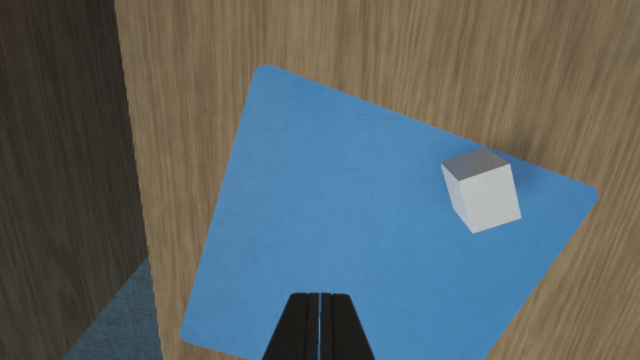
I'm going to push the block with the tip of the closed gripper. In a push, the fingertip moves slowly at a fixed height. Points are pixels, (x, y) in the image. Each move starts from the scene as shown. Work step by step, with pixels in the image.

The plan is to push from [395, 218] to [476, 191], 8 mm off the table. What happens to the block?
Center of mass: [478, 188]
Looking along the push, its line passes 9 mm right of the center of mass.
Pushing on the right turns it counterclockwise.
Answer: It slides, and turns counterclockwise by about 55° (seen from above).

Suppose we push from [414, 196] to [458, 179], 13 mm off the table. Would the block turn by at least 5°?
Center of mass: [478, 188]
Looking along the push, its line passes 9 mm left of the center of mass.
Pushing on the left turns it clockwise.
Answer: Yes

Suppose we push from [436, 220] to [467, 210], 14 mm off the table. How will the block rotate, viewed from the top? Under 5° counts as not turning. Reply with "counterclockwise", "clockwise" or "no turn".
Center of mass: [478, 188]
Looking along the push, its line passes 18 mm right of the center of mass.
Pushing on the right turns it counterclockwise.
Answer: counterclockwise

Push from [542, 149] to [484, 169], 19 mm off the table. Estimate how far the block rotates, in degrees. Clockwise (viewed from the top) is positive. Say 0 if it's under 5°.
Center of mass: [478, 188]
Looking along the push, its line passes 13 mm right of the center of mass.
Pushing on the right turns it counterclockwise.
Answer: -32

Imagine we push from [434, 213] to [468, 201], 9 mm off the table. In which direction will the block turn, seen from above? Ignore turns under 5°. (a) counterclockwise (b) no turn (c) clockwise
Center of mass: [478, 188]
Looking along the push, its line passes 14 mm right of the center of mass.
Pushing on the right turns it counterclockwise.
Answer: a

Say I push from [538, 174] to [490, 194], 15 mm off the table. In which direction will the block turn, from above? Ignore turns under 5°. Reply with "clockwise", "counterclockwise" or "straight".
Center of mass: [478, 188]
Looking along the push, its line passes 11 mm left of the center of mass.
Pushing on the left turns it clockwise.
Answer: clockwise

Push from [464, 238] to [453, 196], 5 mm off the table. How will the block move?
Center of mass: [478, 188]
Looking along the push, its line passes 16 mm left of the center of mass.
Pushing on the left turns it clockwise.
Answer: It slides, and turns clockwise by about 20° (seen from above).

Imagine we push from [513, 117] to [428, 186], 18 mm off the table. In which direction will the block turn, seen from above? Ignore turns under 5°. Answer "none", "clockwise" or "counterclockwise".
Center of mass: [478, 188]
Looking along the push, its line passes 26 mm right of the center of mass.
Pushing on the right turns it counterclockwise.
Answer: counterclockwise
